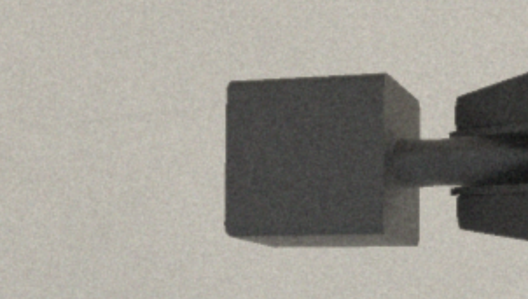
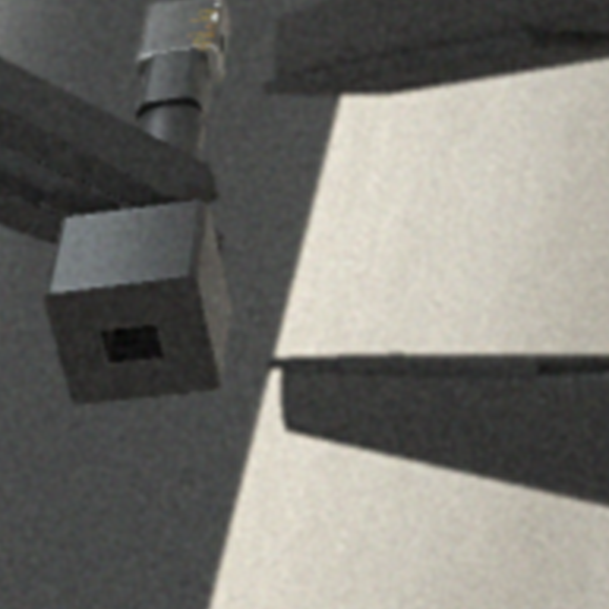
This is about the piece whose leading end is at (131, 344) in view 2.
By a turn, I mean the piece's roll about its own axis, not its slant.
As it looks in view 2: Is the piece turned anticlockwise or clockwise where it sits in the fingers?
Anticlockwise

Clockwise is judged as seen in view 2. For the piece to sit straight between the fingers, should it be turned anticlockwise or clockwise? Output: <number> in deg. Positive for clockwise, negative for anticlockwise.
+6

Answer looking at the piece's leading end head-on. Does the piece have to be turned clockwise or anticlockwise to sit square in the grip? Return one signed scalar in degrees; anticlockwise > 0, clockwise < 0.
-6

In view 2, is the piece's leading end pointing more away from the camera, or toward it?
Toward
